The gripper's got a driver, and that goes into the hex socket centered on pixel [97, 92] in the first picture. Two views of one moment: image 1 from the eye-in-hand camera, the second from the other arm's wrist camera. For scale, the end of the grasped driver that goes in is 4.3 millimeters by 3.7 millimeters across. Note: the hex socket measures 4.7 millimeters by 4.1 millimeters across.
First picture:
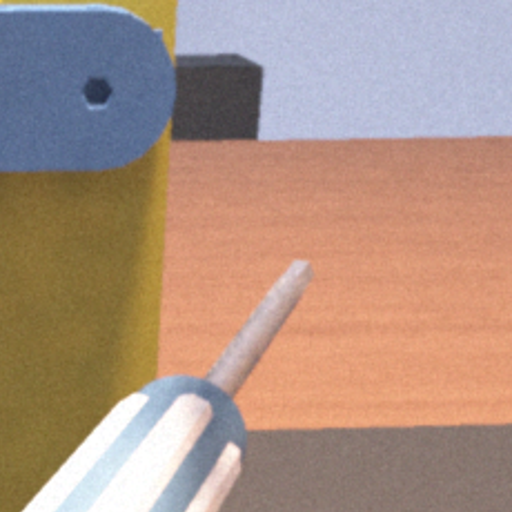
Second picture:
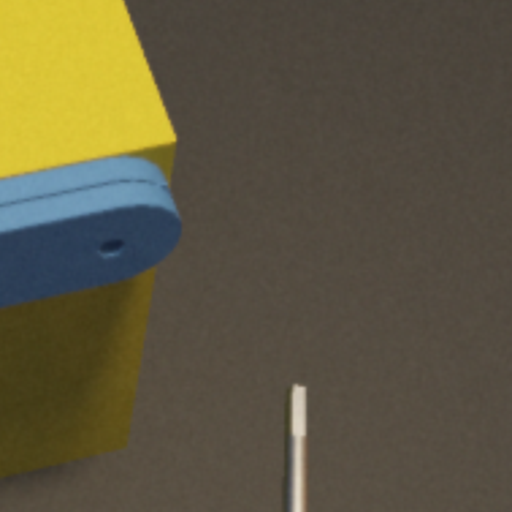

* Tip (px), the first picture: (300, 272)
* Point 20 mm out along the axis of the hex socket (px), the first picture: (107, 110)
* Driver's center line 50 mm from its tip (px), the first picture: (233, 367)
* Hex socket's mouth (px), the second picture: (112, 248)
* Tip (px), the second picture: (297, 389)
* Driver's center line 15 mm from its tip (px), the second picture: (296, 465)
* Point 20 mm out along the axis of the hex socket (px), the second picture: (145, 349)
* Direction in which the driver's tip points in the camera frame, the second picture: [0.11, -0.87, 0.47]
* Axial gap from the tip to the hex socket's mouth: 24 mm
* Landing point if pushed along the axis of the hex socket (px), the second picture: (254, 281)
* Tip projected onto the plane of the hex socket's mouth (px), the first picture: (271, 237)
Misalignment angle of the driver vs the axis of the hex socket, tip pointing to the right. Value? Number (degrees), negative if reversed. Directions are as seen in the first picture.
21
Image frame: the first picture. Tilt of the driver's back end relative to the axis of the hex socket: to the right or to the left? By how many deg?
Left, 21°
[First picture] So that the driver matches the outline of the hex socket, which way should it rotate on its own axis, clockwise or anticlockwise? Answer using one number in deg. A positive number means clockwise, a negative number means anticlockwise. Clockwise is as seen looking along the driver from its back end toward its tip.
-1
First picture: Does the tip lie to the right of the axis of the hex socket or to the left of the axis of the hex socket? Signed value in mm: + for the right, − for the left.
30
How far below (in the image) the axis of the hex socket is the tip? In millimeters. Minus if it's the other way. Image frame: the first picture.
23
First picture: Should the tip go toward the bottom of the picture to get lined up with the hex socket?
No
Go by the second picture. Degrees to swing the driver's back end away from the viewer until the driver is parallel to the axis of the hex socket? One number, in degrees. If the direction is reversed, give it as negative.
6
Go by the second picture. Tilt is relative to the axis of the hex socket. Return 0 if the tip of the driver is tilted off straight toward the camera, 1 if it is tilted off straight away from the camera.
1
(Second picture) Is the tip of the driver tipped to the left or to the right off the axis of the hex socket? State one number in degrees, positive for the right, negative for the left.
20
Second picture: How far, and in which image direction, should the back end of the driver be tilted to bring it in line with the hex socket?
20° to the right
